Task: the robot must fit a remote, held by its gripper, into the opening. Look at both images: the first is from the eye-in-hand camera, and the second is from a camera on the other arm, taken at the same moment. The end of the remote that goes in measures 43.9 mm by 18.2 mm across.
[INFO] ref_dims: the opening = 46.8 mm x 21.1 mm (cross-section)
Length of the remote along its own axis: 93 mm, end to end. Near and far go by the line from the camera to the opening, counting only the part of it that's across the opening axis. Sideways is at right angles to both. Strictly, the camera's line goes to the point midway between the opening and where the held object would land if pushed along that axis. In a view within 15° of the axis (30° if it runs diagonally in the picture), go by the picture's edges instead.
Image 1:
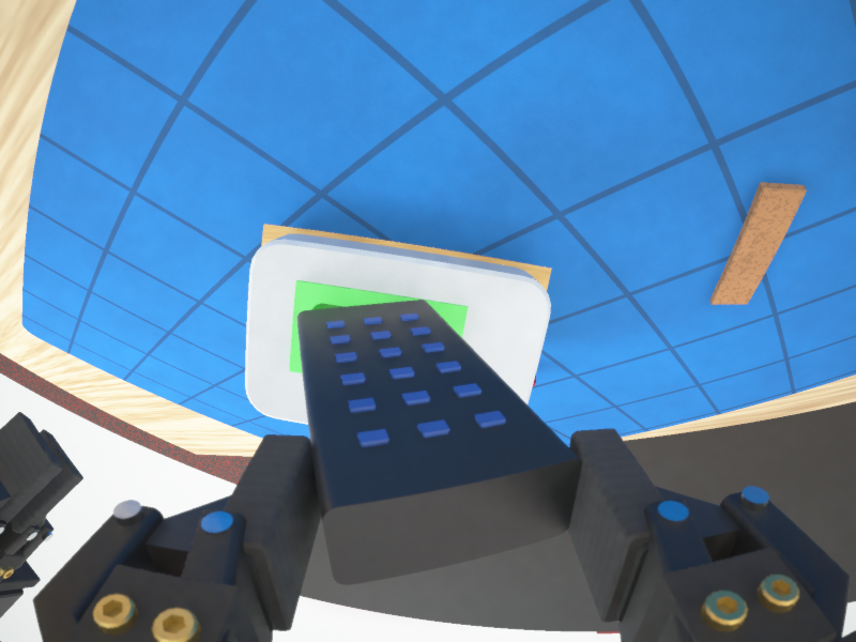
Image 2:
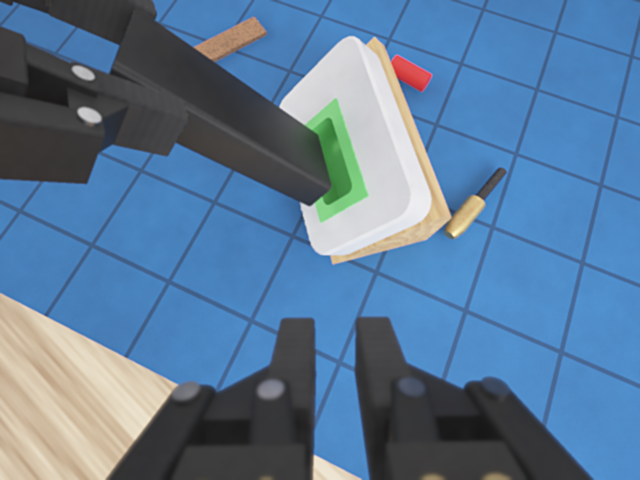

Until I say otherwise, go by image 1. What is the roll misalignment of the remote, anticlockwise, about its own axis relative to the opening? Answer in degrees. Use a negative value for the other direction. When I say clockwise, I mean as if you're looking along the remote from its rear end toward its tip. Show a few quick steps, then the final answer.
Across its tip, its midline runs from (298,337) to (428,324)
Matched to the opening, that would run from (298,326) to (427,334)
So it's rolled about 10° anticlockwise
Answer: 10

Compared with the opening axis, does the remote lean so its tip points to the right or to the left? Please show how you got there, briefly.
Tip at (365,331)
50 mm back along its center line: (399,403)
If it were straight, that would be at (340,397)
The difference has a component of 58.4 px to the right
At about 4.26 px/mm, that's 58.4 / 4.26 = 13.7 mm
Its rear end leans asin(13.7 / 50) = 16° that way, so its tip points to the left
Answer: left

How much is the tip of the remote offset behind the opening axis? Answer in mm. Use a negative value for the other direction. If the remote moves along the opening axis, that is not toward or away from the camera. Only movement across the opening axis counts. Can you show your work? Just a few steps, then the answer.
Image 1: tip at (365,331), opening at (374,340)
Image 2: tip at (313,168), opening at (327,161)
Let g be the gap along the axis, d the offset away from image 1's camera, and s the offset to the right in image 1
s ≈ -4.2 mm
In image 1 it looks -2.1 mm out along the axis: 0.34 g + 0.94 d + 0.03 s = -2.1
In image 2 it looks 6.4 mm out along the axis: 0.69 g - 0.61 d + 0.4 s = 6.4
Solving: g = 7.5 mm, d = -4.8 mm
Answer: -4.8

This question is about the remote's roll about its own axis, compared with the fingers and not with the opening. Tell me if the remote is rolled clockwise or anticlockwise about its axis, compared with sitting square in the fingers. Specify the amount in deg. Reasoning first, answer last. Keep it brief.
Across its tip, its midline runs from (298,337) to (428,324)
Square in the fingers, that would run from (298,338) to (428,323)
So it's rolled about 0°
Answer: 0°
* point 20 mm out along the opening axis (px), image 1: (368,361)
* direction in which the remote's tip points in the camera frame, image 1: [-0.28, -0.32, 0.90]
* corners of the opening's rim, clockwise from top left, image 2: (304,135), (330,114), (354,190), (325,207)
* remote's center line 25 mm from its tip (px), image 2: (275,146)
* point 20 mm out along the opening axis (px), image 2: (301,152)
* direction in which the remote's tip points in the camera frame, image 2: [0.70, 0.28, 0.65]
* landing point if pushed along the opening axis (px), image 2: (322,171)
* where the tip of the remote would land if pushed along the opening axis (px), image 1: (367,324)
